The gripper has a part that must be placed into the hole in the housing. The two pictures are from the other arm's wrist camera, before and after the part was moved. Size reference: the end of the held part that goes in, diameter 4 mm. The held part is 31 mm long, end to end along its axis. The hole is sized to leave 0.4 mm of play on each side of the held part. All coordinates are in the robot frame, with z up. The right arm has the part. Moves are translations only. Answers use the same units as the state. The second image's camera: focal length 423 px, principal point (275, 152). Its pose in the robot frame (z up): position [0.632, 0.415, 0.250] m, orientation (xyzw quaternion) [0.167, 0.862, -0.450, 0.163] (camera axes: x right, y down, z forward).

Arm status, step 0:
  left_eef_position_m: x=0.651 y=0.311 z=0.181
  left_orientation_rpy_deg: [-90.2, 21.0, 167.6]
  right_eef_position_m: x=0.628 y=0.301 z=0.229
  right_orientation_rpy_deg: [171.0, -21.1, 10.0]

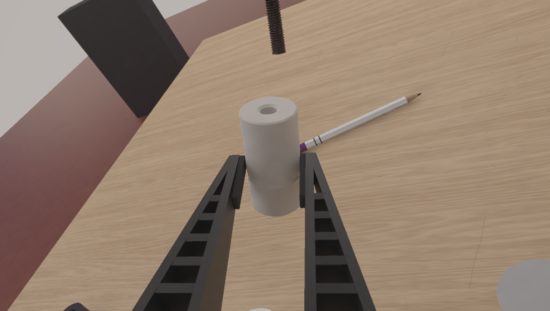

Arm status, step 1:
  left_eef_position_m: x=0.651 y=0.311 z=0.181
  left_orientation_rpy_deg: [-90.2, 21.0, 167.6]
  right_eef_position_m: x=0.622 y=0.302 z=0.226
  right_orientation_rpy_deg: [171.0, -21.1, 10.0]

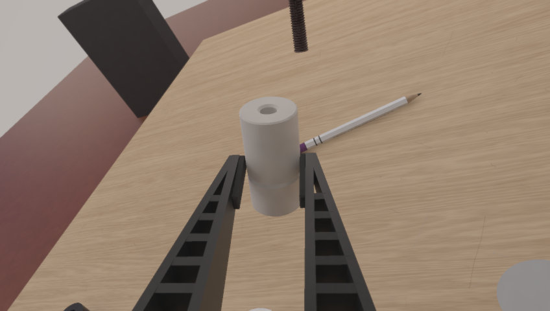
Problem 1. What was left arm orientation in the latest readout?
[-90.2, 21.0, 167.6]

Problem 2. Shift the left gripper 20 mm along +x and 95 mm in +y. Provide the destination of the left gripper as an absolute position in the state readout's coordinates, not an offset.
x=0.671 y=0.406 z=0.181

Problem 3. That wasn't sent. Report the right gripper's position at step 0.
x=0.628 y=0.301 z=0.229
